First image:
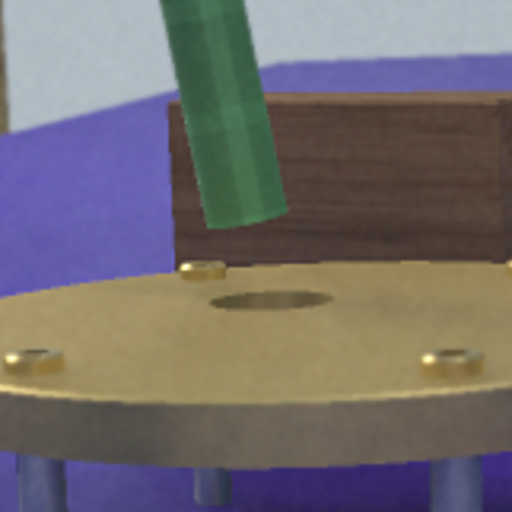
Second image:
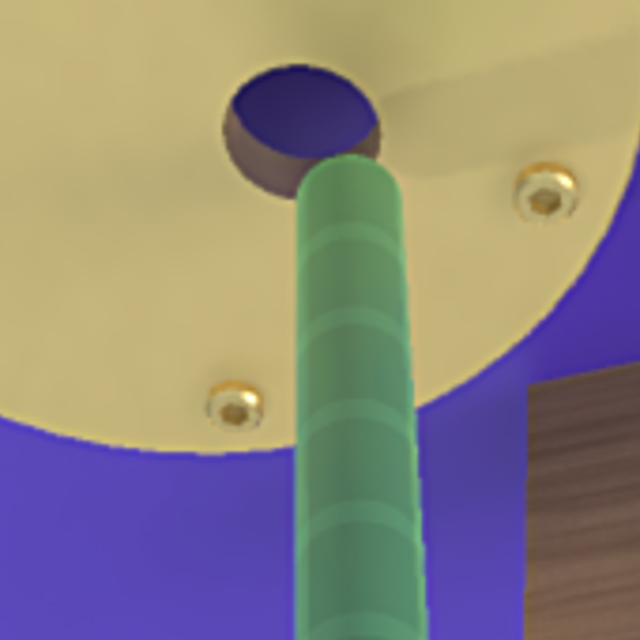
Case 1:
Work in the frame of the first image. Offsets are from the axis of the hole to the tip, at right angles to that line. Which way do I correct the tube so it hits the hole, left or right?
right

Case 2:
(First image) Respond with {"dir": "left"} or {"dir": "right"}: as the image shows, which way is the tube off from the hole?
{"dir": "left"}

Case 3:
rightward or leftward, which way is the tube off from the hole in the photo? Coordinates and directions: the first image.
leftward

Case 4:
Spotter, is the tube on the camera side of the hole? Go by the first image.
No

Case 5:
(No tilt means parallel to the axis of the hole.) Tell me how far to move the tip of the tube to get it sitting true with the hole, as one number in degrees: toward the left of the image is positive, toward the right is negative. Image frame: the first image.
9.2°

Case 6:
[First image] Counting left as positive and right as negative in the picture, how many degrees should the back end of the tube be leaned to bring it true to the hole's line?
-9.2°

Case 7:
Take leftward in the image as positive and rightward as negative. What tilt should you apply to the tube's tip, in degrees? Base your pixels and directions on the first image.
9.2°
